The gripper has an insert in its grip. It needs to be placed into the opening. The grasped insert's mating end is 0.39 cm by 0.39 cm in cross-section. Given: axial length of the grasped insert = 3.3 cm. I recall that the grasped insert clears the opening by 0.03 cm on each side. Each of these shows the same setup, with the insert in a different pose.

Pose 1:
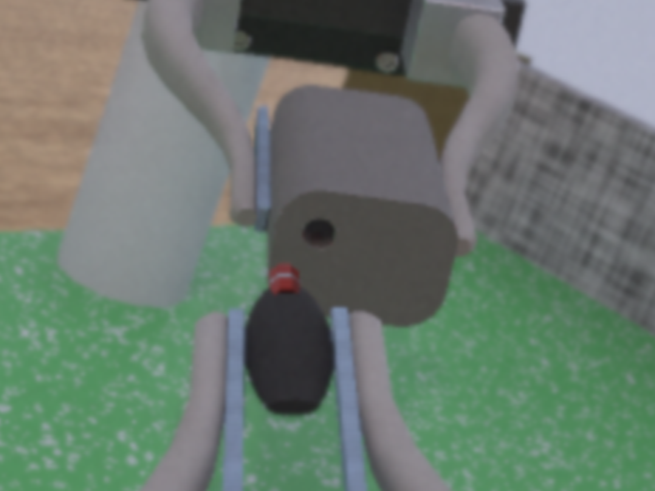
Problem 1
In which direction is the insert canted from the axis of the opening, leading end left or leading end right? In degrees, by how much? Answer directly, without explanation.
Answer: 1° left

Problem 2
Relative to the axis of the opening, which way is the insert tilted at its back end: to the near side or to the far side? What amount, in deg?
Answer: 3° to the near side
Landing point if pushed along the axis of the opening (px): (281, 213)

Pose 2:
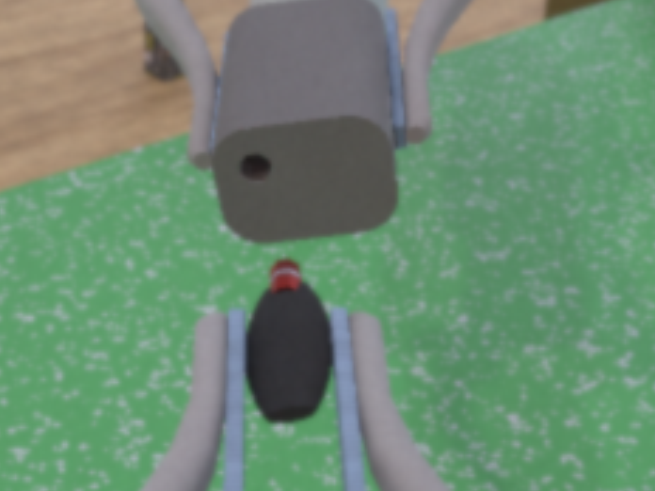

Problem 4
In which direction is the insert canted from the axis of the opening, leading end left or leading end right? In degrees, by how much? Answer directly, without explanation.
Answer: 2° left

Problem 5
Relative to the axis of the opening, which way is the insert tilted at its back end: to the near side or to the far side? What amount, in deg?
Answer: 7° to the near side
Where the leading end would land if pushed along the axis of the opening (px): (290, 163)

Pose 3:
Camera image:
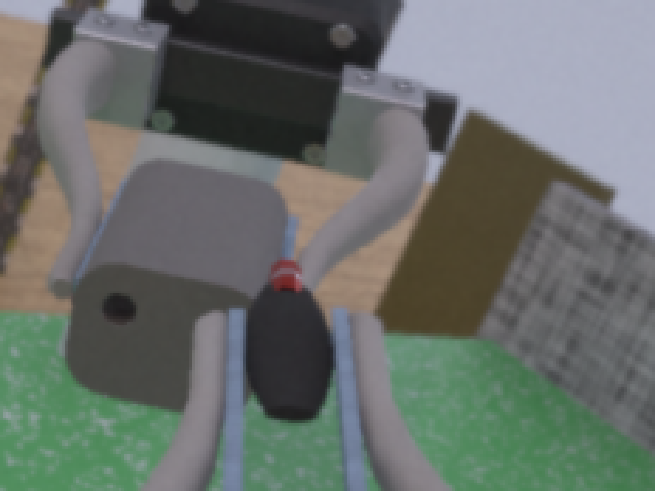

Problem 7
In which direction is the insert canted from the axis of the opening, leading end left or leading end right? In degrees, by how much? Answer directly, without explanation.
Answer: 6° left

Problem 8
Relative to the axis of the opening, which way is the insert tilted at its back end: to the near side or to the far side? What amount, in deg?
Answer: 3° to the far side
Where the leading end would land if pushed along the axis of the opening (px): (285, 270)

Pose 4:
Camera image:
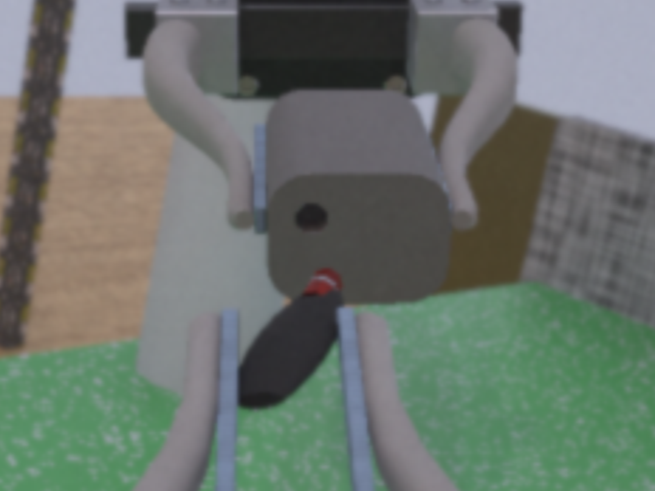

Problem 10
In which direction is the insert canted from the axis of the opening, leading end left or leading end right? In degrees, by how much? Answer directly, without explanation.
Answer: 15° right
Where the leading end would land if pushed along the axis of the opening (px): (321, 221)

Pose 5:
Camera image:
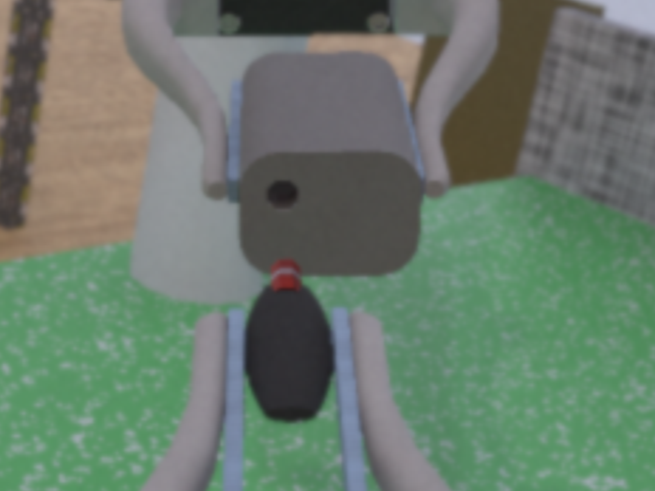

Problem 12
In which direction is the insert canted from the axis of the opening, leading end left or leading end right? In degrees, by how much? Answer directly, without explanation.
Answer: 0°

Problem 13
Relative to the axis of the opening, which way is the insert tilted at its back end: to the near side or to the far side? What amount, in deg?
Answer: 0°
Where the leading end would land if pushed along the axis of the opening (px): (282, 195)

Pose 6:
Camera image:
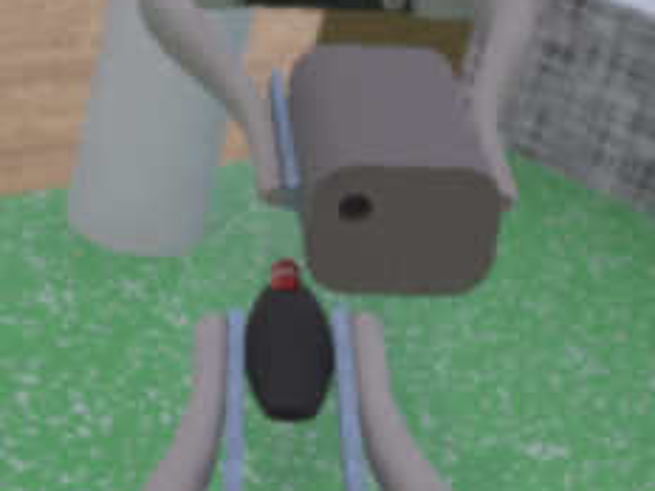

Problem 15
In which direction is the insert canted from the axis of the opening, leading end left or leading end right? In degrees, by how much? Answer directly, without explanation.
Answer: 2° right

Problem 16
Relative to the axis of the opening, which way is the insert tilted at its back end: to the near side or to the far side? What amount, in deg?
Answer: 3° to the near side
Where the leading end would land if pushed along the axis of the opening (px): (281, 236)

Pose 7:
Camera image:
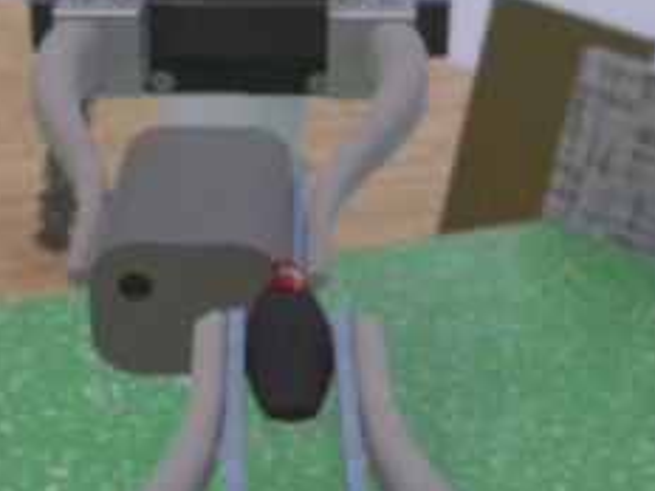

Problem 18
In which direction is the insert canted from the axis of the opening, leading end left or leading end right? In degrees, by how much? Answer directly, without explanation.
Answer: 3° left

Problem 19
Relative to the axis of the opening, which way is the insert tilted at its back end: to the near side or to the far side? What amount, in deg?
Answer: 0°
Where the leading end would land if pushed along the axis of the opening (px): (286, 264)

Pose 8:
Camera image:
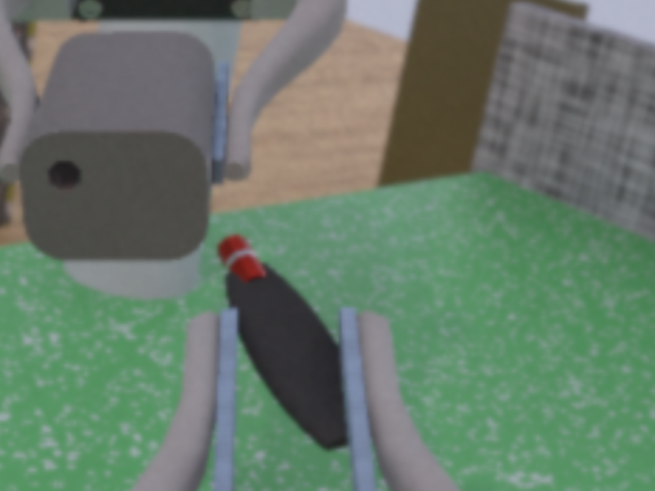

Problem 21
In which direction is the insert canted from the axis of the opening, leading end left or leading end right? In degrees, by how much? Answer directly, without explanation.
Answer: 27° left

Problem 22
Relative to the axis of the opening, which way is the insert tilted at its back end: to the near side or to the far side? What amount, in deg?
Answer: 15° to the far side
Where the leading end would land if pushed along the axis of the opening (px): (233, 179)
